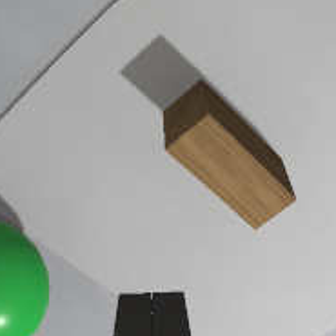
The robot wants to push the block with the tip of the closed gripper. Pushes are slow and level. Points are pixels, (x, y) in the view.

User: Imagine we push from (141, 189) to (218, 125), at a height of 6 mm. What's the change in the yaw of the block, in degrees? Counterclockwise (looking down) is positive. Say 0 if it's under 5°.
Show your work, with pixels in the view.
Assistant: In the view, it goes mostly right.
The center of mass is at (229, 155). Projected to the push's height, it's at (226, 141).
The push's line passes above the center of mass.
Pushing right, above the center of mass, turns it clockwise.
Answer: -41
